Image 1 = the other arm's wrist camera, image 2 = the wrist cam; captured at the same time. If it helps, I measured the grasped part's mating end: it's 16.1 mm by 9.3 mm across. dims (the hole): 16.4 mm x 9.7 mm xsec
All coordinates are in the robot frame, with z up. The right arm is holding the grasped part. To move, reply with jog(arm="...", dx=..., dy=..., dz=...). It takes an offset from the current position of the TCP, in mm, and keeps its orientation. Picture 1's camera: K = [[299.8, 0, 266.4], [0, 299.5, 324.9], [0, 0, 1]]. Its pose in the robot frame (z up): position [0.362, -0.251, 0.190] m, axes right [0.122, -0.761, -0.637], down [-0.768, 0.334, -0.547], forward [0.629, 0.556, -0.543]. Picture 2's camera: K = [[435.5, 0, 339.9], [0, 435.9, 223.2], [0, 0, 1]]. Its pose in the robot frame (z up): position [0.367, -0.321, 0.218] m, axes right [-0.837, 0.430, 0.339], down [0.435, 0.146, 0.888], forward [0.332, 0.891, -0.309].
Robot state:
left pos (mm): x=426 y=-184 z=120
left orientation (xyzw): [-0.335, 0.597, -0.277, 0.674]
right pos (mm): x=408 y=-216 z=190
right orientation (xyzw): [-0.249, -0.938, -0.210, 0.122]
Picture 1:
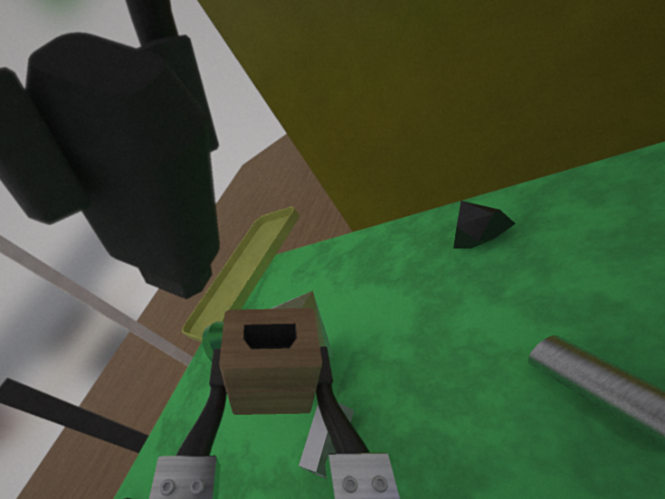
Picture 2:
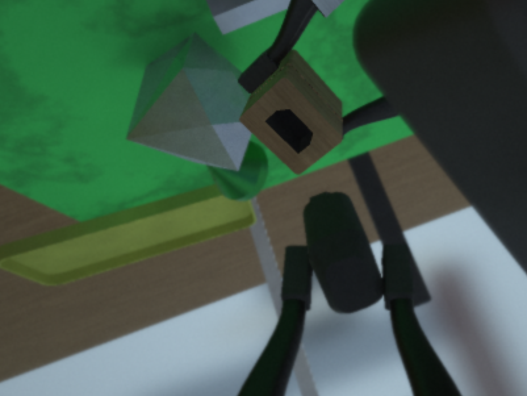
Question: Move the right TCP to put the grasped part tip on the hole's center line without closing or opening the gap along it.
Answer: jog(arm="right", dx=1, dy=-19, dz=-15)
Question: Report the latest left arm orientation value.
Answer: [-0.335, 0.597, -0.277, 0.674]
